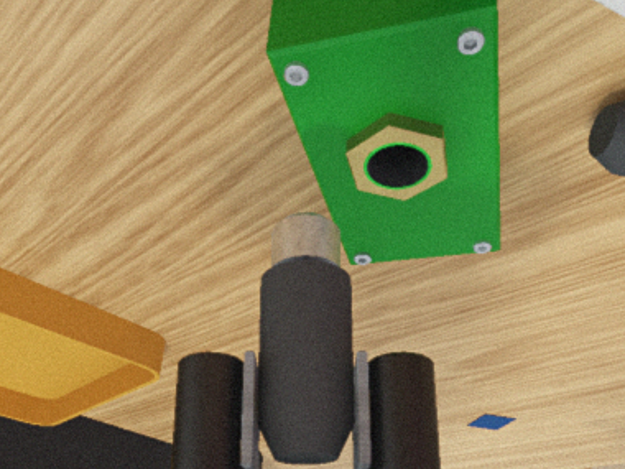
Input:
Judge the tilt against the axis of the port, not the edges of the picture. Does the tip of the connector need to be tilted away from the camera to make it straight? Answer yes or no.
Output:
yes
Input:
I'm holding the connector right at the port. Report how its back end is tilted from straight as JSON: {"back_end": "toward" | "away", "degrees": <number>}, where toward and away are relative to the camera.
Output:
{"back_end": "away", "degrees": 4}
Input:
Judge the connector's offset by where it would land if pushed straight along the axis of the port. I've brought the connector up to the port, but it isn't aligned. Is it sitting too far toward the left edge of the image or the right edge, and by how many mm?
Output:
The left edge, 21 mm
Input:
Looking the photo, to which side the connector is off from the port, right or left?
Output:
Left
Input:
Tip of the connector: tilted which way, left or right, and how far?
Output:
4° to the left
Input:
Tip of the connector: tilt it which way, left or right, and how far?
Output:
4° to the right
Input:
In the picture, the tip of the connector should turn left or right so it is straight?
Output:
right
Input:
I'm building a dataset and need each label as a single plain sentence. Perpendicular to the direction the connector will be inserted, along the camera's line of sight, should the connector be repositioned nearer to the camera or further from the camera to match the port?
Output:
It should be repositioned further from the camera.
